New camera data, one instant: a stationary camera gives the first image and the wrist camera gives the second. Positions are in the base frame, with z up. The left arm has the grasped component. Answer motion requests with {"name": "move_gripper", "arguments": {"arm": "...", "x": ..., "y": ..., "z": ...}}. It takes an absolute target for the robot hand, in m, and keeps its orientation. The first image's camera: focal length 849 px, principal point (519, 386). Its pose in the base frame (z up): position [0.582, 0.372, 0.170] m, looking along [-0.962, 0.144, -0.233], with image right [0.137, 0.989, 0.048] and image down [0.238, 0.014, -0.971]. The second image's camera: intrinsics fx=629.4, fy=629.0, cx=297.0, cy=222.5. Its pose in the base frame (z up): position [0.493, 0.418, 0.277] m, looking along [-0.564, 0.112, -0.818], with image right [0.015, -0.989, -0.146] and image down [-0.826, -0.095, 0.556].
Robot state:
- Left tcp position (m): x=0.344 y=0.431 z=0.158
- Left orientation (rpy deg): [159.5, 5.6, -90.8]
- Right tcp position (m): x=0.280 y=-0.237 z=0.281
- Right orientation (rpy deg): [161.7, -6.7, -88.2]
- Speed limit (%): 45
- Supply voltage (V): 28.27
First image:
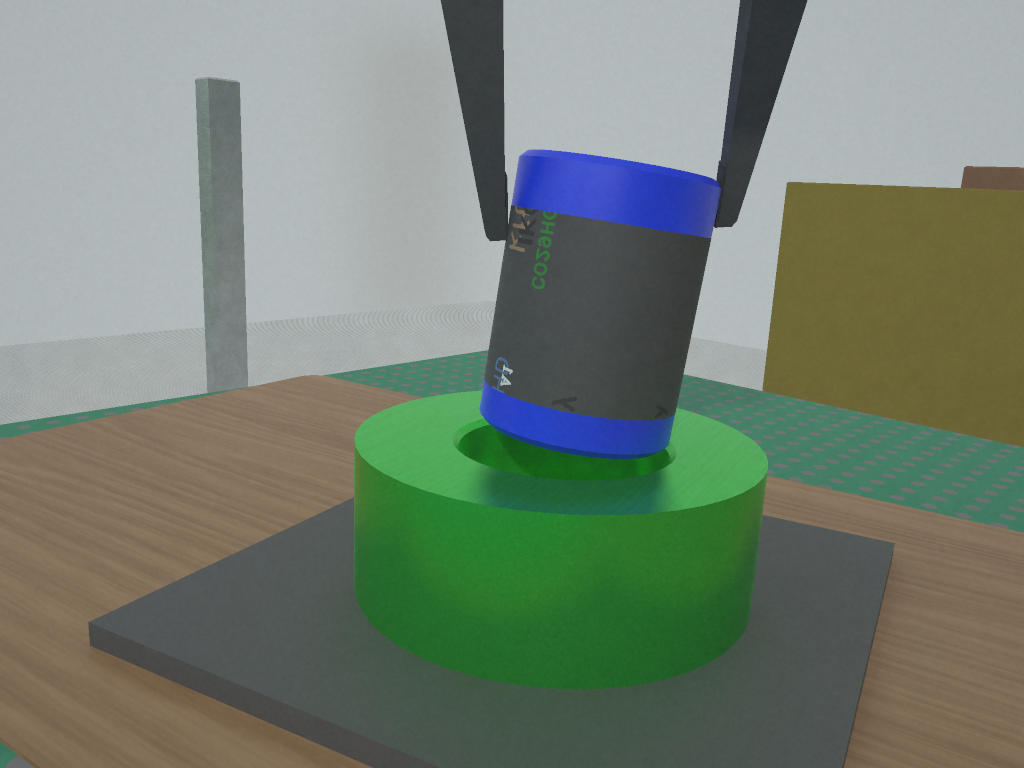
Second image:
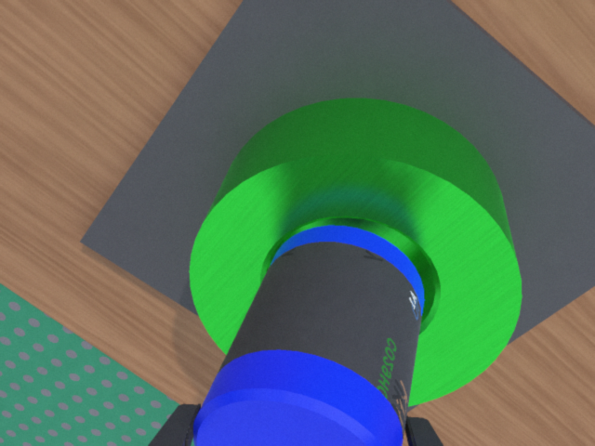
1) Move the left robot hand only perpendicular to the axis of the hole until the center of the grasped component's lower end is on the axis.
{"name": "move_gripper", "arguments": {"arm": "left", "x": 0.337, "y": 0.430, "z": 0.158}}

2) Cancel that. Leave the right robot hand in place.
{"name": "move_gripper", "arguments": {"arm": "right", "x": 0.280, "y": -0.237, "z": 0.281}}
